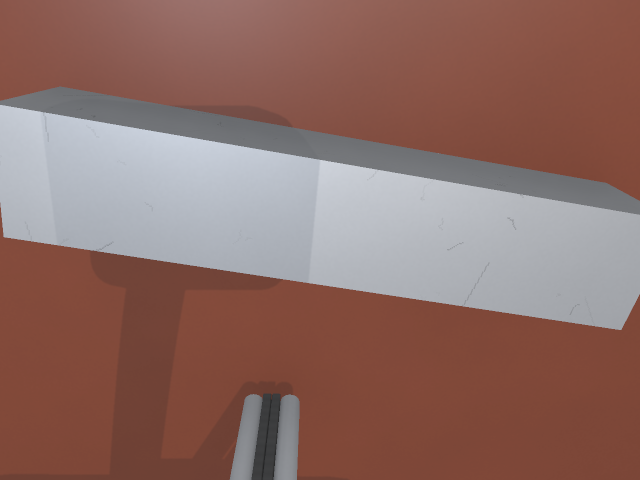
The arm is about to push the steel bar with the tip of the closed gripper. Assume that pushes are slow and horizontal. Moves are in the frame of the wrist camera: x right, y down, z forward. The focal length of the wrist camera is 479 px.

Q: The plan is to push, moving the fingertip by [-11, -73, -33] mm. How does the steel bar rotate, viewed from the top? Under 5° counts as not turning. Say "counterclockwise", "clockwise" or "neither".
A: clockwise
